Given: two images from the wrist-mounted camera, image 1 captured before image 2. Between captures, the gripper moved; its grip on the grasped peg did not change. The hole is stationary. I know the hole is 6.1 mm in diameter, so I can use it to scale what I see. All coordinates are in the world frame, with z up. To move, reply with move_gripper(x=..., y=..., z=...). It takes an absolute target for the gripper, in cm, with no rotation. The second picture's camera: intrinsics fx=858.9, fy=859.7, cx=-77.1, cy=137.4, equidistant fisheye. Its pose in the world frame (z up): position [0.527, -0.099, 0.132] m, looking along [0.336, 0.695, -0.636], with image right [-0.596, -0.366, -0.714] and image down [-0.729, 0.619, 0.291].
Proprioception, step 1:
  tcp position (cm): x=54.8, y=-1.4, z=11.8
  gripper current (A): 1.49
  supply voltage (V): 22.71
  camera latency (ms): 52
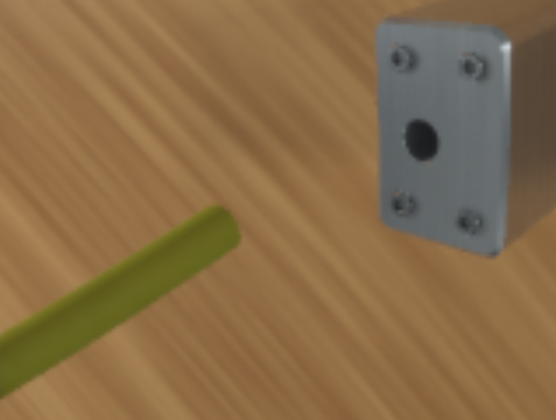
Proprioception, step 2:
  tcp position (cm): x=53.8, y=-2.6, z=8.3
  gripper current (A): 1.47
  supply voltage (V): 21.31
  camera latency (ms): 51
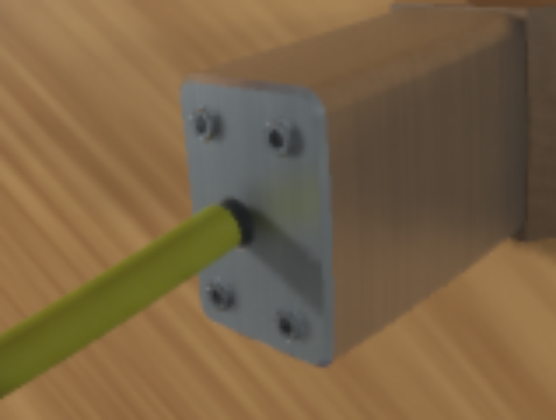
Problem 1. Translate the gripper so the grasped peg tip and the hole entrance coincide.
move_gripper(x=53.7, y=-2.6, z=8.0)
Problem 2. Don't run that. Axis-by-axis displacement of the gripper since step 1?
x=-1.0, y=-1.2, z=-3.5
